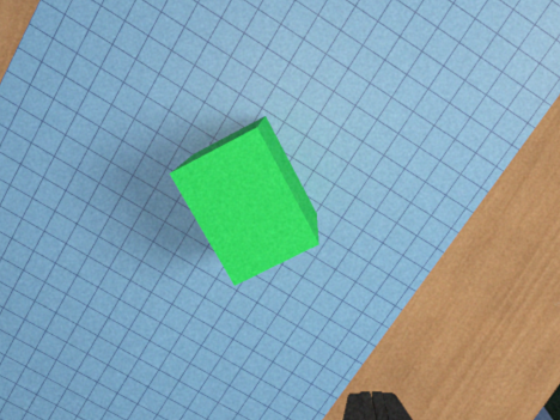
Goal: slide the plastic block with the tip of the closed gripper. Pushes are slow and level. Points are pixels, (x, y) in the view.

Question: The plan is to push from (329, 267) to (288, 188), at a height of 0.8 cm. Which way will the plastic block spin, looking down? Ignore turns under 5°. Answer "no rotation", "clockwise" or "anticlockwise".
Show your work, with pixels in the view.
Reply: In the view, it goes mostly up.
The center of mass is at (251, 195). Projected to the push's height, it's at (254, 187).
The push's line passes right of the center of mass.
Pushing up, right of the center of mass, turns it counterclockwise.
Answer: anticlockwise
